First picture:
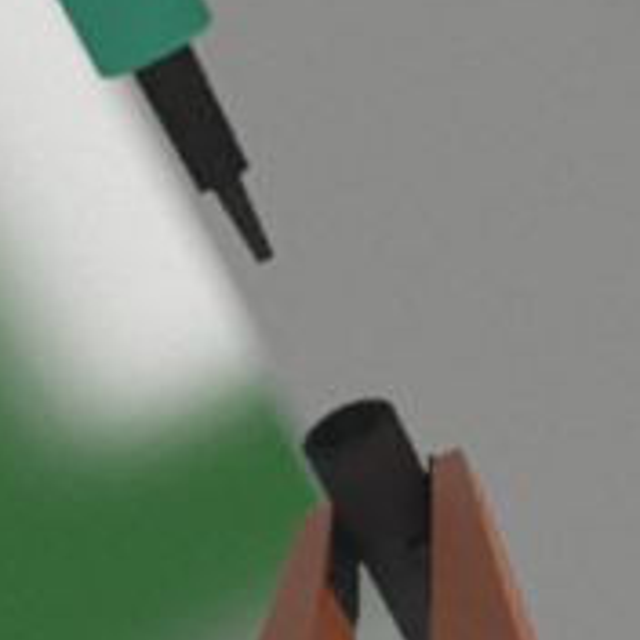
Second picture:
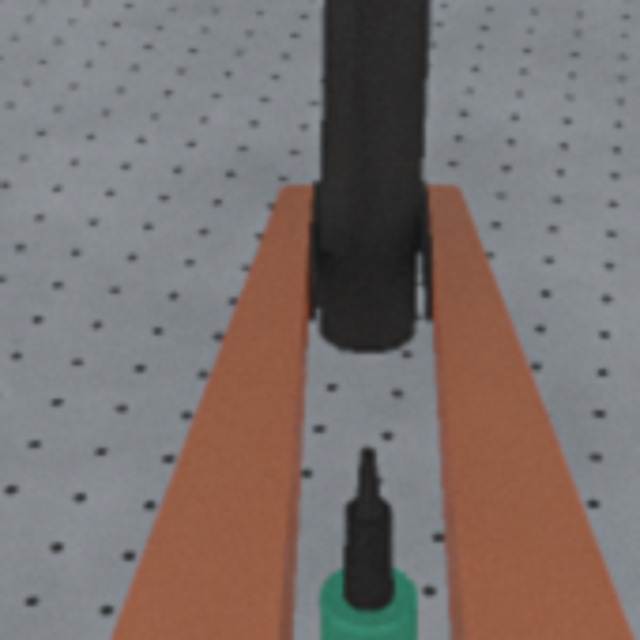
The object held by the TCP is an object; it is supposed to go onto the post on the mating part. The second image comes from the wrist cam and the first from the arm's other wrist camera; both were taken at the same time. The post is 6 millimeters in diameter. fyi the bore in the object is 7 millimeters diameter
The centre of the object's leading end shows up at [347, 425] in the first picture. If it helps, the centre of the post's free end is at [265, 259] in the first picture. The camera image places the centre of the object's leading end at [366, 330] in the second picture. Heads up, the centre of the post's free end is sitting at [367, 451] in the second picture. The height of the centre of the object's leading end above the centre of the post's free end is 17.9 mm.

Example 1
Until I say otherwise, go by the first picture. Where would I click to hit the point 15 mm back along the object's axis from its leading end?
[406, 542]
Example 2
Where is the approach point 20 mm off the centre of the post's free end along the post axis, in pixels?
[356, 433]
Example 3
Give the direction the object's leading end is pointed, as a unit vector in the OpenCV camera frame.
[-0.40, -0.77, -0.49]
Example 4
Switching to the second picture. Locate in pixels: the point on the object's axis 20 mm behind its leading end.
[372, 150]
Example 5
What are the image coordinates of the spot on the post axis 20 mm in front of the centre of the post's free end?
[366, 300]
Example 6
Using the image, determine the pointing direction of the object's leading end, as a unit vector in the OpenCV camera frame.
[-0.02, 0.90, 0.44]
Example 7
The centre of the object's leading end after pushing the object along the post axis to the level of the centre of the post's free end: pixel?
[367, 466]
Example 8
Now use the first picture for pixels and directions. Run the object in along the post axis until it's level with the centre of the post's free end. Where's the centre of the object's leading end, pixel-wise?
[263, 266]
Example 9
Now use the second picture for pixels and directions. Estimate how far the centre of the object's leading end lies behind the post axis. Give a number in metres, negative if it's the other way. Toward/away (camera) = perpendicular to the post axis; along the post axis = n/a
-0.0024
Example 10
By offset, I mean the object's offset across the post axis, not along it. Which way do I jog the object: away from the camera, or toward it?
away
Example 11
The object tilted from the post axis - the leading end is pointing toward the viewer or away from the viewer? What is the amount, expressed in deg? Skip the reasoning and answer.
6° toward
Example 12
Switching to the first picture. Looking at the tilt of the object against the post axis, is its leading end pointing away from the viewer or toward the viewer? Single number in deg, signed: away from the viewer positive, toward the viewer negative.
-6
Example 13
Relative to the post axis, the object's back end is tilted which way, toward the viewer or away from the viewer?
Away
